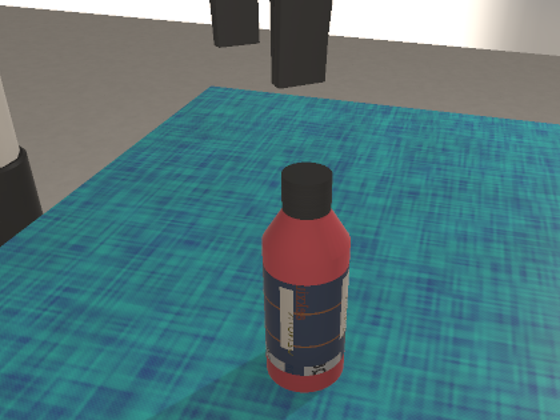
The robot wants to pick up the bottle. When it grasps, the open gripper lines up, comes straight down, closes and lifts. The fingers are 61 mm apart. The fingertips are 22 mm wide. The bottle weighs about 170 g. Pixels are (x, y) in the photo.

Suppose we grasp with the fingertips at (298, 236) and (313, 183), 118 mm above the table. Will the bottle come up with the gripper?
Yes
